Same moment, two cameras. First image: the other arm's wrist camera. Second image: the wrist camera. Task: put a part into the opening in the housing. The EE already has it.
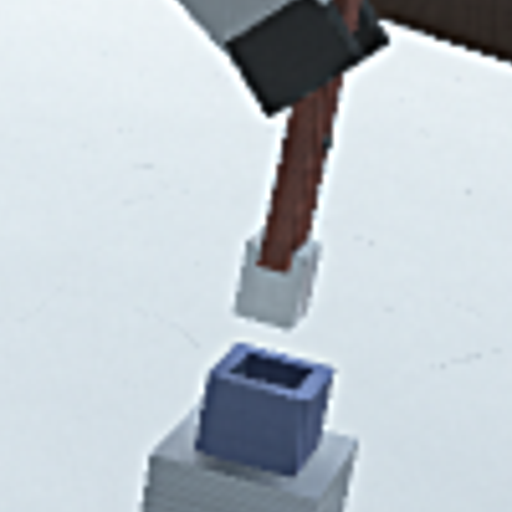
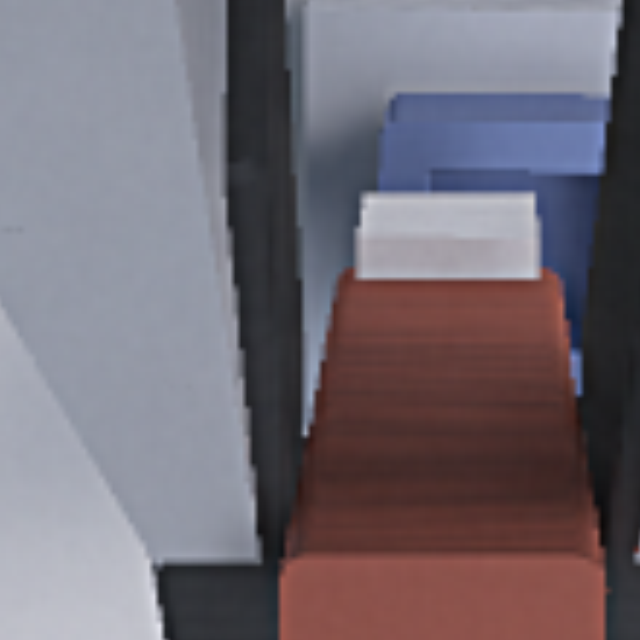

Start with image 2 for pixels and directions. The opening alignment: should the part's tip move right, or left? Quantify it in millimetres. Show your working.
Tip at x=448, y=277, opening at x=517, y=263
Gap along the axis ≈ 10.5 mm
Pushed straight in, it lands at x=449, y=244
Its miss has a component of 68.8 px left
Scale that way ≈ 16.32 px/mm
Offset = 68.8 / 16.32 = 4.2 mm
So: Right, 4.2 mm

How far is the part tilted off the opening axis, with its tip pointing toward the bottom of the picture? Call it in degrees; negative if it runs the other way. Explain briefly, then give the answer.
Tip at x=448, y=277
50 mm back along its center line: x=443, y=543
If it were straight, that would be at x=444, y=514
The difference has a component of 29.1 px toward the bottom of the picture
At about 23.65 px/mm, that's 29.1 / 23.65 = 1.2 mm
Its tail end leans asin(1.2 / 50) = 1° that way, so its tip points toward the top of the picture
So: -1

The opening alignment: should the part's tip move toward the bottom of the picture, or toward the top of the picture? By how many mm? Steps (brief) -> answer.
Tip at x=448, y=277, opening at x=517, y=263
Gap along the axis ≈ 10.5 mm
Pushed straight in, it lands at x=449, y=244
Its miss has a component of 18.8 px toward the top of the picture
Scale that way ≈ 16.33 px/mm
Offset = 18.8 / 16.33 = 1.2 mm
So: Down, 1.2 mm
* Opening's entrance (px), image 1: x=272, y=370
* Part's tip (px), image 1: x=270, y=314
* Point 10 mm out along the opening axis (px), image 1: x=283, y=312
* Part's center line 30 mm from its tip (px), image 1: x=309, y=129
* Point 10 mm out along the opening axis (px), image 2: x=521, y=296
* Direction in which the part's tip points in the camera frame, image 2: [0.02, -0.39, 0.92]
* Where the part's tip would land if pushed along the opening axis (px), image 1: x=258, y=377

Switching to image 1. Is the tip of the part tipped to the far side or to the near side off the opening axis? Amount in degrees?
0°

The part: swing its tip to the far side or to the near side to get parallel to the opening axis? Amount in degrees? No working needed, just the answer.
0°
